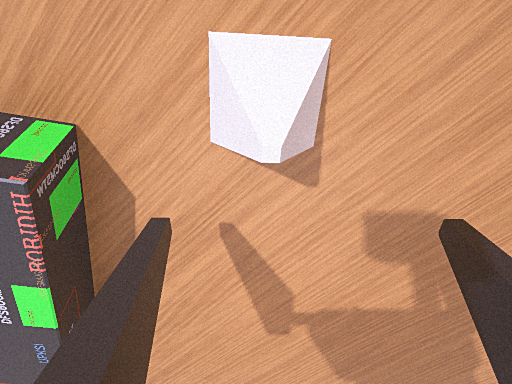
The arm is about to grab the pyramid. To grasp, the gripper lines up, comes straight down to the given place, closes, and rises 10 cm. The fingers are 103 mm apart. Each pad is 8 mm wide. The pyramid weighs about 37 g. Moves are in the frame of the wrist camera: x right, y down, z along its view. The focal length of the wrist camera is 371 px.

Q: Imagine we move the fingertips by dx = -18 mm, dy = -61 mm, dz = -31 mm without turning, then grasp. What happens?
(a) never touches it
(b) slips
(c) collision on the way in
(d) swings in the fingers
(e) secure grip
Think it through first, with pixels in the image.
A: Open fingertips: (84, 27) and (432, 31)
Their height above the table: 32 mm
Way in: clear.
Between the pads: nothing. They close 18 mm to the side of it.
Answer: a

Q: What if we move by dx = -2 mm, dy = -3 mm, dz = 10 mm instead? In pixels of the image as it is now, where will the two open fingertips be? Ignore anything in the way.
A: (172, 215) and (424, 216)
